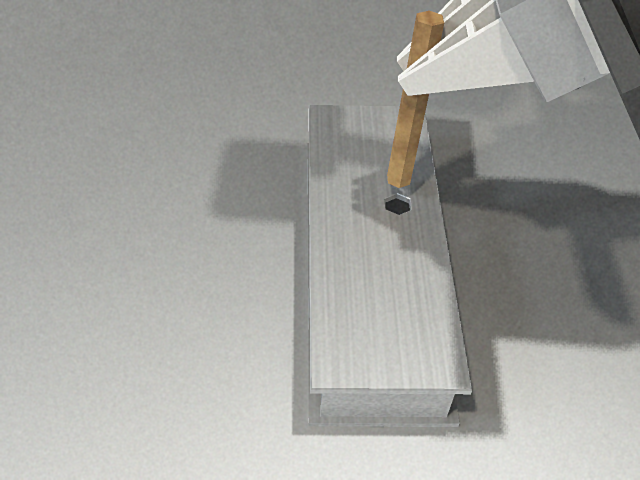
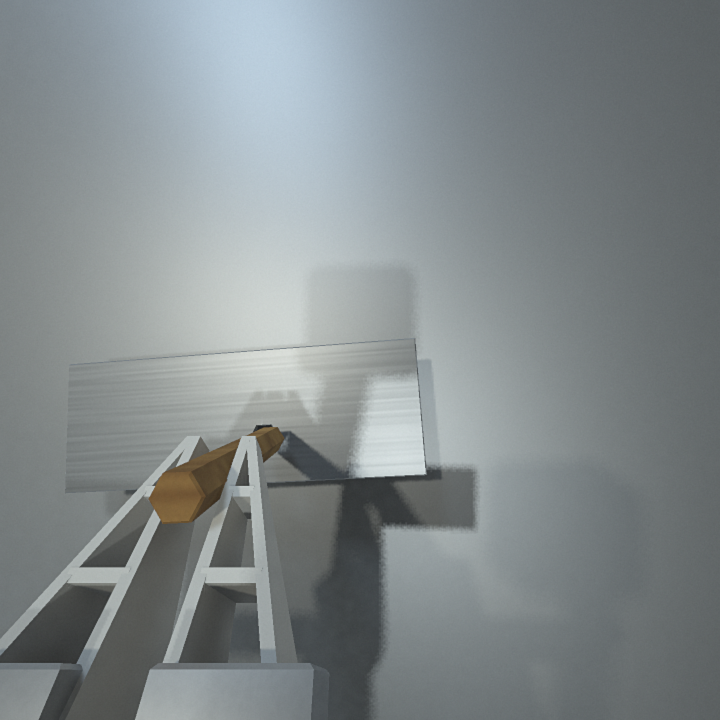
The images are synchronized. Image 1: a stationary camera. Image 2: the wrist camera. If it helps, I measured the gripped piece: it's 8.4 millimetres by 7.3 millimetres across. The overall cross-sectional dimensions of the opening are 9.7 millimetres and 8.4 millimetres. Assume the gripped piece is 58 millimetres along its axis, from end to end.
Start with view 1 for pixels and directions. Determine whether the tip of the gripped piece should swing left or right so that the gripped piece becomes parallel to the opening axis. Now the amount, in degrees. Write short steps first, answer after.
Tip at [398, 180]
50 mm back along its center line: [425, 44]
If it were straight, that would be at [419, 51]
The difference has a component of 4.9 px right
At about 3.6 px/mm, that's 4.9 / 3.6 = 1.4 mm
Its back end leans asin(1.4 / 50) = 2° that way, so its tip points left
Answer: Right, 2°
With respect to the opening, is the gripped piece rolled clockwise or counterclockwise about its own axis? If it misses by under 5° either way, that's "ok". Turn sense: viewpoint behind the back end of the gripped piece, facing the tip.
ok
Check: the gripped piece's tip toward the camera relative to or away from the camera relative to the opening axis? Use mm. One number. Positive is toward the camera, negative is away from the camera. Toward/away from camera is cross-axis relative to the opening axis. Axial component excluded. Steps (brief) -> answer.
View 1: tip at [398, 180], opening at [398, 203]
View 2: tip at [271, 438], opening at [264, 438]
Let g be the gap along the axis, d the offset away from view 1's camera, and s the offset to the right in view 1
s ≈ -1.1 mm
In view 1 it looks 7.6 mm out along the axis: 0.7 g + 0.71 d = 7.6
In view 2 it looks -2.0 mm out along the axis: 0.33 g - 0.85 d + 0.4 s = -2.0
Solving: g = 6.5 mm, d = 4.3 mm
Answer: -4.3
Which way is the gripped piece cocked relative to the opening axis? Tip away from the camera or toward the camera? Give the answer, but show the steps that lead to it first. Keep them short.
Tip at [398, 180]
50 mm back along its center line: [425, 44]
If it were straight, that would be at [419, 51]
The difference has a component of 8.3 px away from the camera
At about 2.06 px/mm, that's 8.3 / 2.06 = 4.0 mm
Its back end leans asin(4.0 / 50) = 5° that way, so its tip points toward the camera
Answer: Toward
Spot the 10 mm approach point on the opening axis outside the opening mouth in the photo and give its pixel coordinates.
[401, 182]
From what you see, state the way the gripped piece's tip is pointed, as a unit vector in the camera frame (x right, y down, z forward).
[-0.07, 0.71, 0.70]
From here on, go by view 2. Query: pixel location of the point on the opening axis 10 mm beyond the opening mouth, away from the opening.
[253, 441]
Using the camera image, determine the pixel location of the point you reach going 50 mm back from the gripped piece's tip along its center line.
[201, 482]
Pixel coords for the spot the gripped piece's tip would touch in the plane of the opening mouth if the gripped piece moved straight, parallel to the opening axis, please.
[277, 436]
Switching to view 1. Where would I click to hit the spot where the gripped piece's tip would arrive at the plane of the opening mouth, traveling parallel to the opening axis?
[396, 194]
